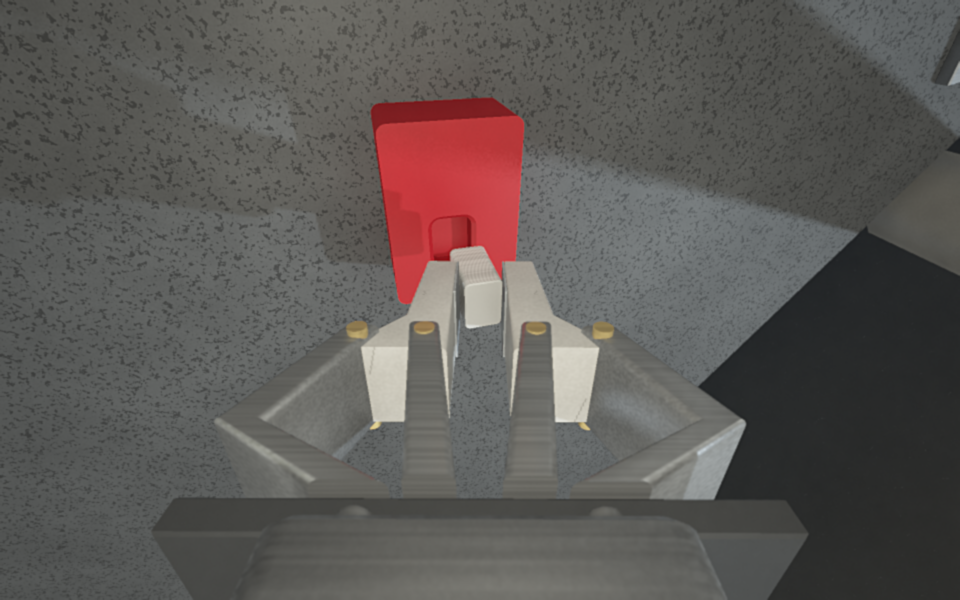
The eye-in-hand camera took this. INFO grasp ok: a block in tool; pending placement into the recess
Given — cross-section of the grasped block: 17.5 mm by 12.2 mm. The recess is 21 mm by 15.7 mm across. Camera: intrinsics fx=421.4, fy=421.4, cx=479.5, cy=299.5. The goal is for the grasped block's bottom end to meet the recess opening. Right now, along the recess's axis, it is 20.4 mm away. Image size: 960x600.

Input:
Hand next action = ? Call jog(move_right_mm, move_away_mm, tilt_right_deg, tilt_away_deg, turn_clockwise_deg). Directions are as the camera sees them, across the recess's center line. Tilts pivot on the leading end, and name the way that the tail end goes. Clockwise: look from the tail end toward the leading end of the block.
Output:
jog(-1.2, 0.6, 0, 0, 0)
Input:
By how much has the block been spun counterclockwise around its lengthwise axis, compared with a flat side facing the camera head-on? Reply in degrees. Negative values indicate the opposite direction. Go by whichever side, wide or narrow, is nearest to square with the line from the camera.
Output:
-19
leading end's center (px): (467, 268)
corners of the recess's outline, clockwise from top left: (431, 221), (472, 217), (472, 264), (435, 269)
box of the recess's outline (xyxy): [431, 217, 472, 269]
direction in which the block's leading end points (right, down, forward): [-0.26, -0.58, 0.77]
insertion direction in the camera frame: [-0.26, -0.58, 0.77]
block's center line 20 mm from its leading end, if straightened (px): (482, 301)
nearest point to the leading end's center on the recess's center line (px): (465, 271)
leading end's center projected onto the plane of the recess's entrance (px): (455, 241)
